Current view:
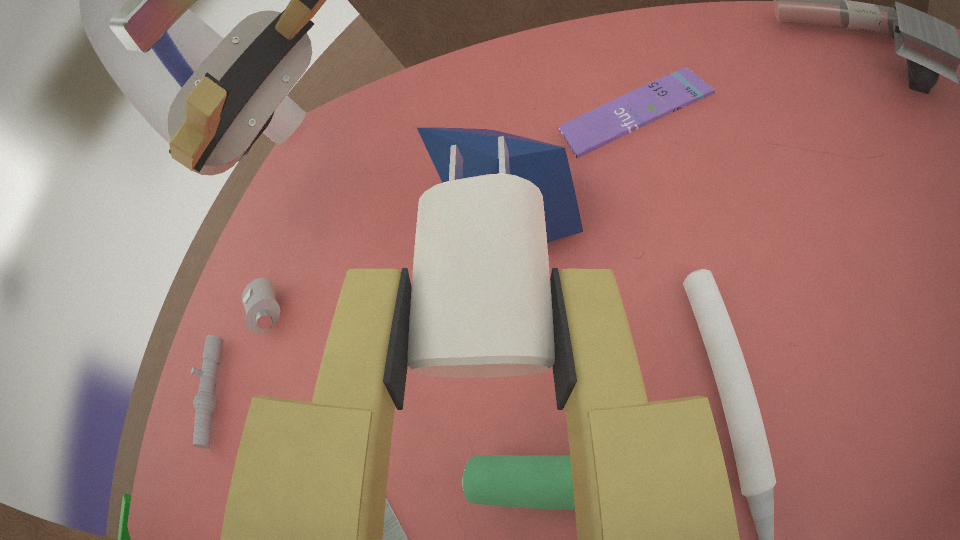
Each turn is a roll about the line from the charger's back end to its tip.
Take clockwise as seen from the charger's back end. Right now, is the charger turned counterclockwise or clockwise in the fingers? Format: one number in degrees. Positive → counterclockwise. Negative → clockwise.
15
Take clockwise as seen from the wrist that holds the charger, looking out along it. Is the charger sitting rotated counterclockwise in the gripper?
yes
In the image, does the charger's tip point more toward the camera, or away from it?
away
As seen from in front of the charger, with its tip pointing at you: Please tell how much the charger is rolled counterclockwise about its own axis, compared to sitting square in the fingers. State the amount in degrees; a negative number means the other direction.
-15
